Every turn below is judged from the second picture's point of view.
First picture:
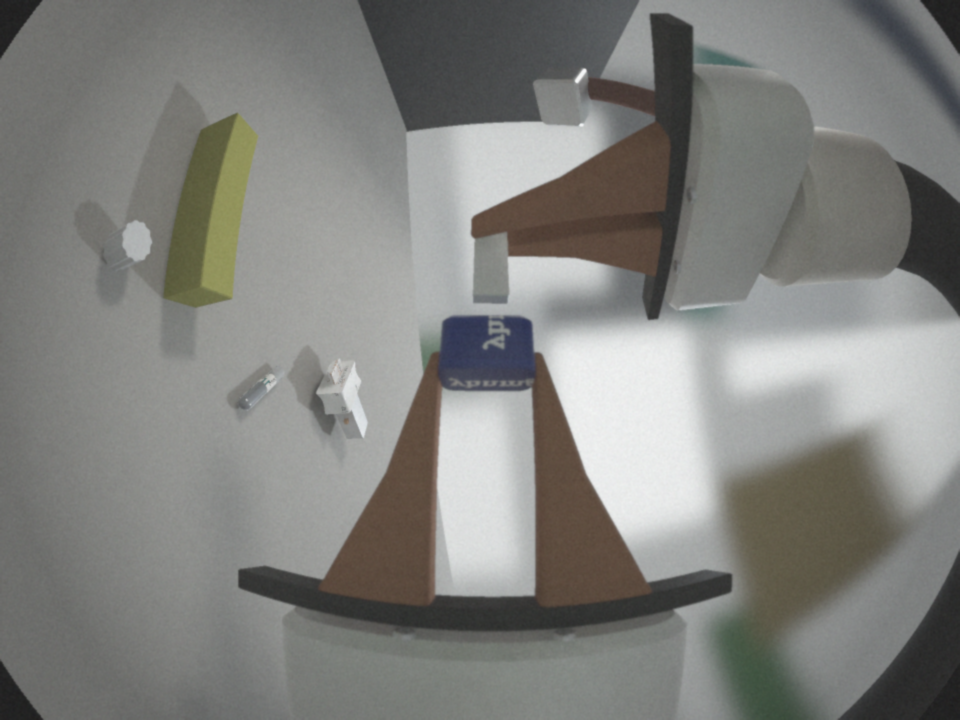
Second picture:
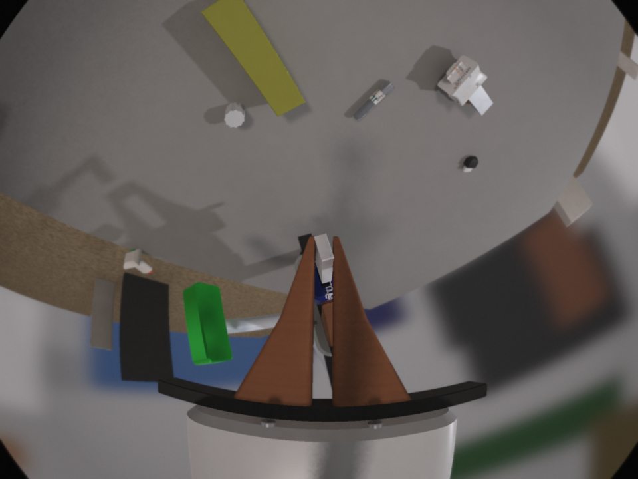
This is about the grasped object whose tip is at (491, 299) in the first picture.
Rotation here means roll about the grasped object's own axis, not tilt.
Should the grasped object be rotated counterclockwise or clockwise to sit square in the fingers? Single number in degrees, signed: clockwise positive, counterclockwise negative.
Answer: 16.9
